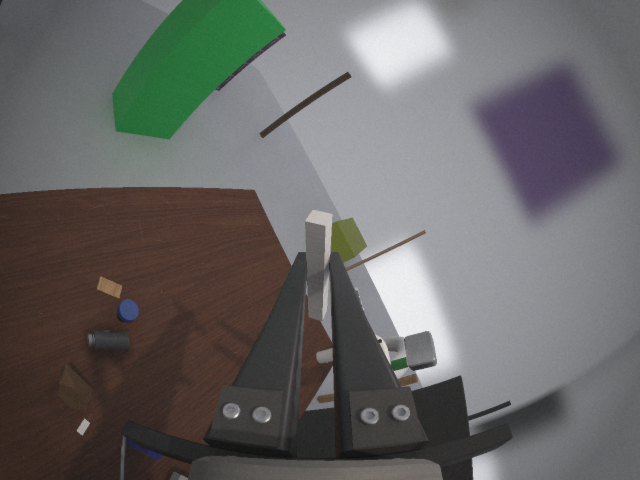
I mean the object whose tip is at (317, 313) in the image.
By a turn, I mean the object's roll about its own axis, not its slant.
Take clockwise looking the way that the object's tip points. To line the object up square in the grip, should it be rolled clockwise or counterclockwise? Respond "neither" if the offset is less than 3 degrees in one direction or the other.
Counterclockwise
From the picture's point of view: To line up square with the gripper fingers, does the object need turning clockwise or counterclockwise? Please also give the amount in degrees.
20 degrees counterclockwise
